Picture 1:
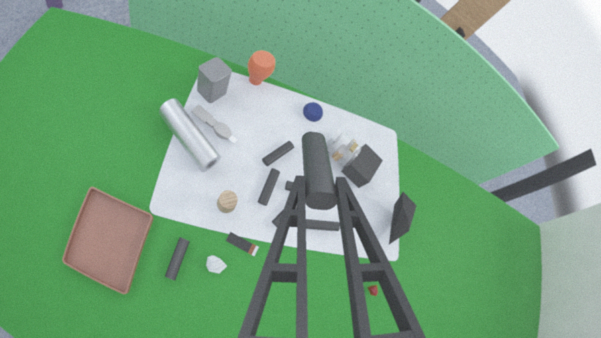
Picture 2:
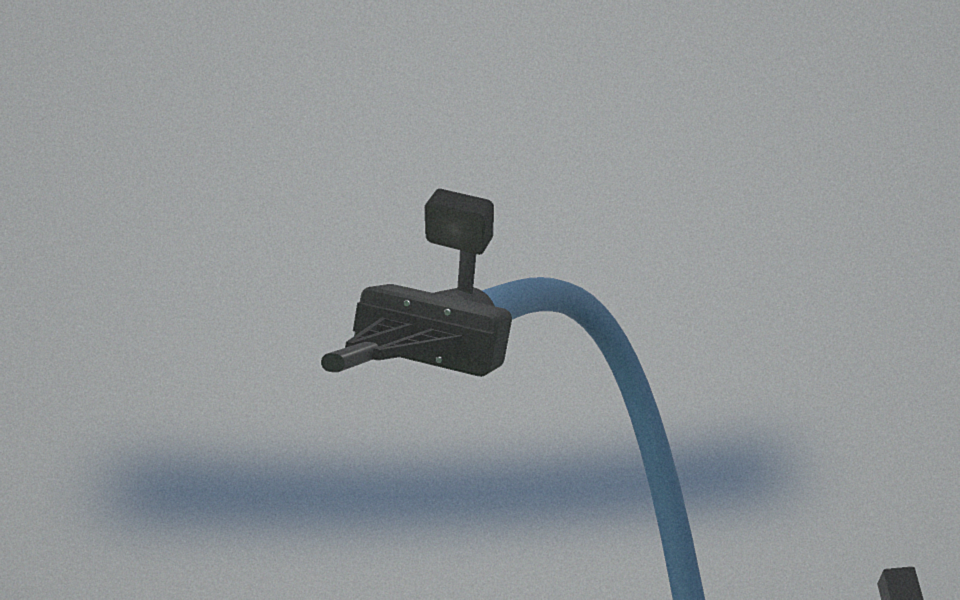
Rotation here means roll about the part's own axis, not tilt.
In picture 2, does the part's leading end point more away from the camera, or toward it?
toward

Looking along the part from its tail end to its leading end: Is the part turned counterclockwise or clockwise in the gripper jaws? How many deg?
clockwise, 7°

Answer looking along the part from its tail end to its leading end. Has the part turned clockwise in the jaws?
yes
